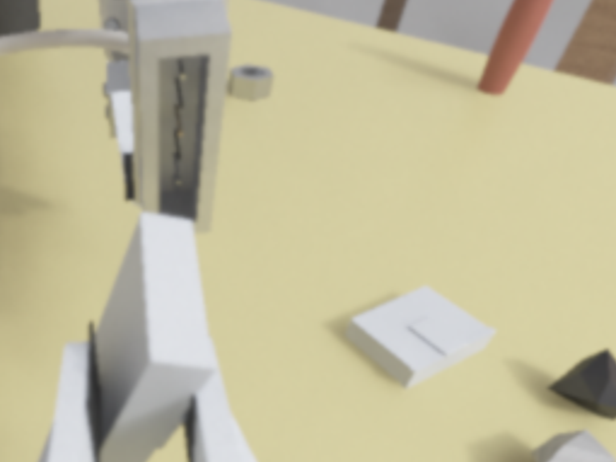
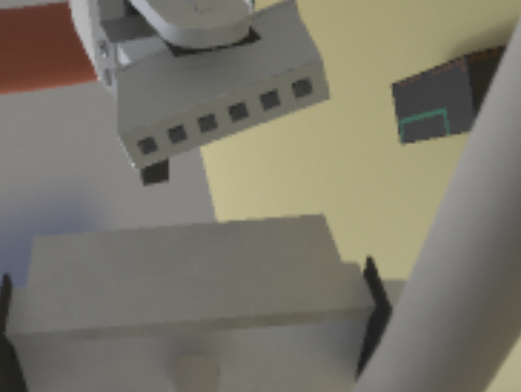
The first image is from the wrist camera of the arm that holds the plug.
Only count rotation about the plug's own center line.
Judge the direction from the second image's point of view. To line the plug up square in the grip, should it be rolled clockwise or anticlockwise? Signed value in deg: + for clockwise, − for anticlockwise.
+18

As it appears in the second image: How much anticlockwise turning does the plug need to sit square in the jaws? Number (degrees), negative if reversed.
-18

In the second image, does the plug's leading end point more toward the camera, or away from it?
toward
